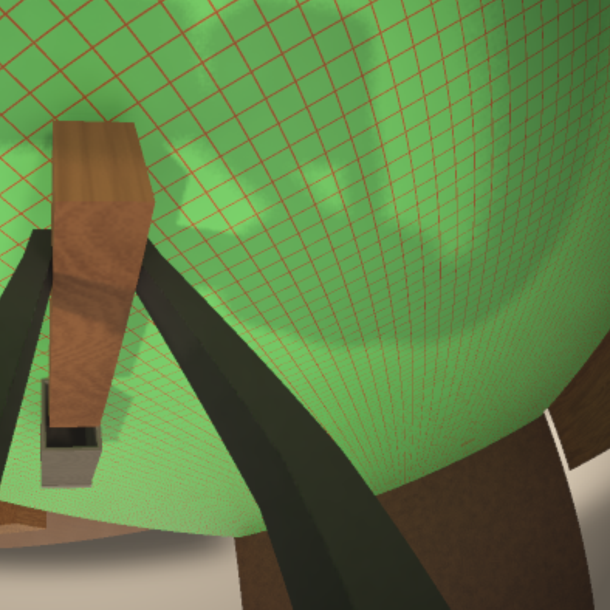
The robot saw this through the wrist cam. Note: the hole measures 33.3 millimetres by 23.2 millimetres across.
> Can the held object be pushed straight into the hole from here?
Yes. It's lined up and straight, so guide it straight in.
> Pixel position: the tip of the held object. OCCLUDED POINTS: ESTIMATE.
[73, 393]
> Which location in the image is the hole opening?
[70, 413]
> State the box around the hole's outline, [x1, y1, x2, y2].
[45, 381, 97, 446]
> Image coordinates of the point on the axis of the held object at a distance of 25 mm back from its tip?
[76, 366]
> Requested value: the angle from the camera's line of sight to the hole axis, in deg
23
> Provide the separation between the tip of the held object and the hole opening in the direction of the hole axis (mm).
22.0
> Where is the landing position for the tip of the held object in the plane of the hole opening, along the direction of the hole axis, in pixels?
[71, 413]
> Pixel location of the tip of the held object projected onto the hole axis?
[73, 393]
